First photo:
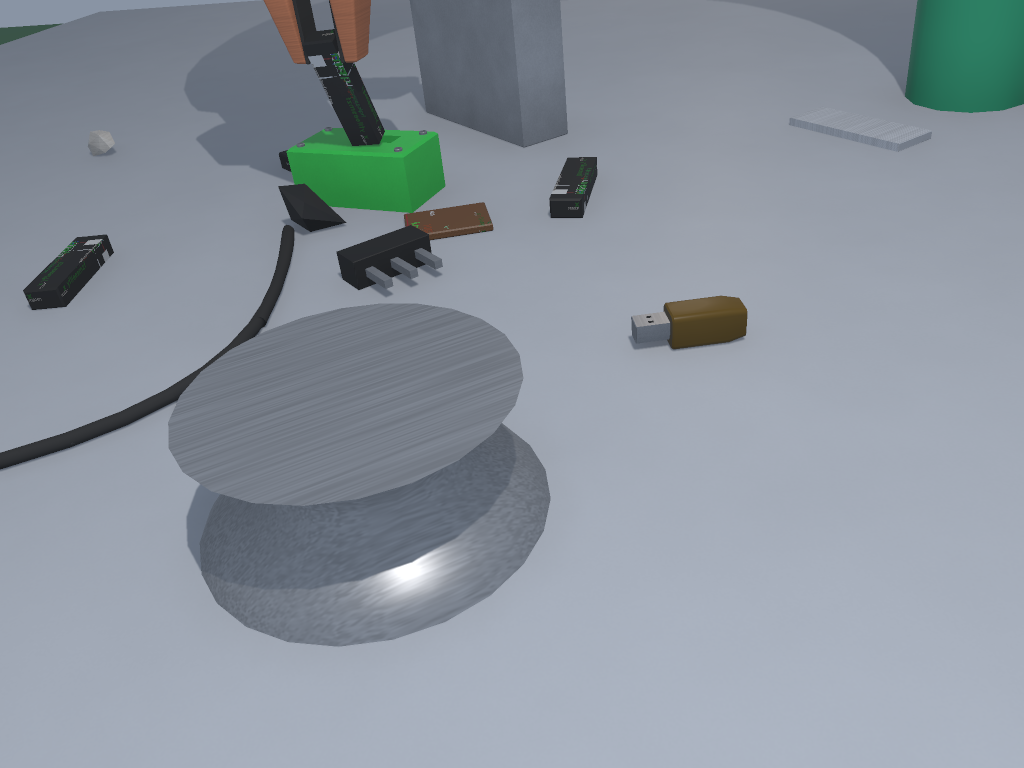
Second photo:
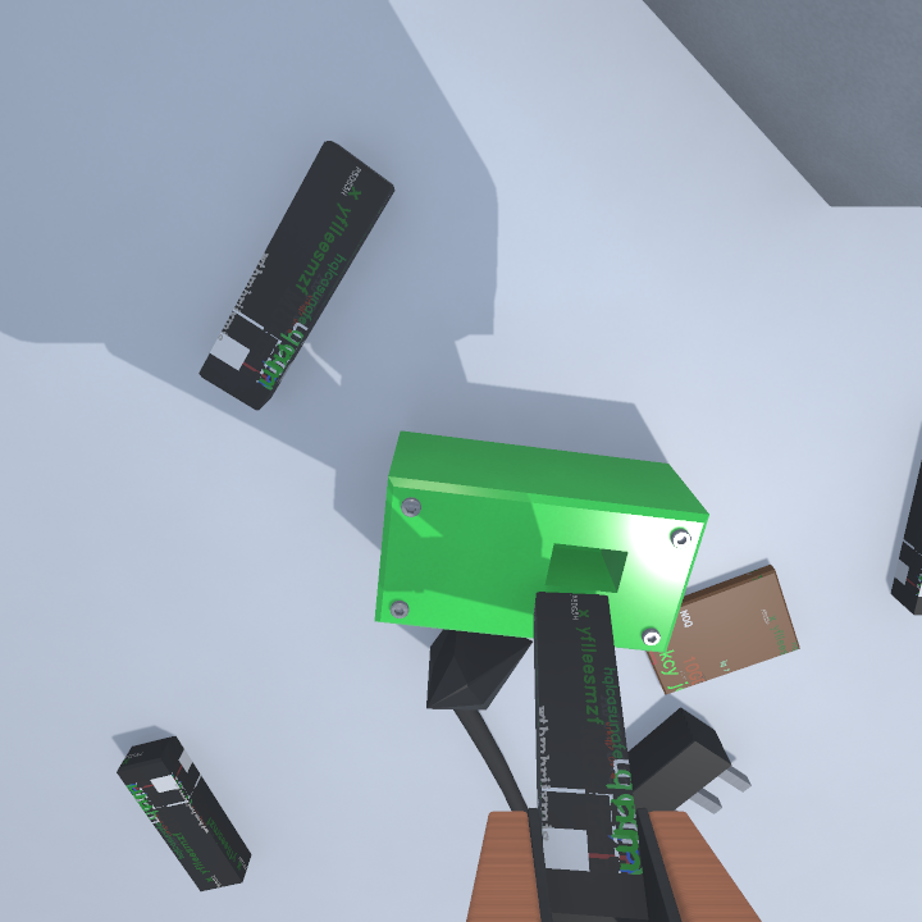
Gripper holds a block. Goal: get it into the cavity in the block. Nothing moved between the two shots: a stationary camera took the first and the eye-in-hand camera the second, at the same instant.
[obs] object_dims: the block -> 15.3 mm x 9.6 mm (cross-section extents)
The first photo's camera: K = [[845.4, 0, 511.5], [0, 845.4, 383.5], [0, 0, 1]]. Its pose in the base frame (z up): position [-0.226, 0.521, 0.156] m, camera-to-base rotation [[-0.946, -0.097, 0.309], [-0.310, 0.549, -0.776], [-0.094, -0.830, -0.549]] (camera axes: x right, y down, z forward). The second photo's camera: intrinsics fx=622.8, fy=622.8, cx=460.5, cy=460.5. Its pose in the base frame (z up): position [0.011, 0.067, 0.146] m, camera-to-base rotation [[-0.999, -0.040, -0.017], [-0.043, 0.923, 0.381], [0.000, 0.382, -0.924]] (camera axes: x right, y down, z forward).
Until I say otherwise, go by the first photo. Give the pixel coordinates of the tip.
(369, 139)
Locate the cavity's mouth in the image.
(382, 138)
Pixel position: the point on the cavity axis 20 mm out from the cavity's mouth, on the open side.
(375, 98)
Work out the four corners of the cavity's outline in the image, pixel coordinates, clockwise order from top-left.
(363, 141), (374, 135), (401, 136), (390, 142)
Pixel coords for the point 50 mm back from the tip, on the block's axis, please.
(327, 51)
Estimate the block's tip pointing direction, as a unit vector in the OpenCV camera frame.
[0.25, 0.58, 0.78]
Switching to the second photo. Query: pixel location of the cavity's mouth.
(586, 568)
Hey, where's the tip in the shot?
(569, 603)
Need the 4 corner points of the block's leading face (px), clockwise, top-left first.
(539, 591), (603, 594), (598, 615), (537, 612)
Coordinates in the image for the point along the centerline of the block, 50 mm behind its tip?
(588, 867)
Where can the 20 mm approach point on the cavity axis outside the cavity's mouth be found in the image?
(605, 626)
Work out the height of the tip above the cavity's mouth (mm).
2.0 mm
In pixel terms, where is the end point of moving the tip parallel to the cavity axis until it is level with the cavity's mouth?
(567, 598)
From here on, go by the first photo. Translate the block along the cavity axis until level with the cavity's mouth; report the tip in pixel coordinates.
(370, 143)
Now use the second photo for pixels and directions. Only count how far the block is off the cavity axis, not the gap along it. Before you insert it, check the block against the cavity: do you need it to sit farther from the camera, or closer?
Closer
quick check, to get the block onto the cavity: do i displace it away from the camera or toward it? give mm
toward the camera, 6.2 mm
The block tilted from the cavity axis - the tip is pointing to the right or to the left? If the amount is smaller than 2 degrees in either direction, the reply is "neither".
Right
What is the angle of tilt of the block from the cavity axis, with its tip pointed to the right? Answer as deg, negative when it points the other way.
10
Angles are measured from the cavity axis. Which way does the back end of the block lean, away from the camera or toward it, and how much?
Away from the camera, 19 degrees.
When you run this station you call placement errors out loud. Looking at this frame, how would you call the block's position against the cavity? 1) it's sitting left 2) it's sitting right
1
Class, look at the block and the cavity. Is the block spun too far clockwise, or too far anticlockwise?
anticlockwise
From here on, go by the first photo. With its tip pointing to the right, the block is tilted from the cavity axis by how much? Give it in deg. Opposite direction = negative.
13
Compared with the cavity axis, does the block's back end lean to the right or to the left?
Left
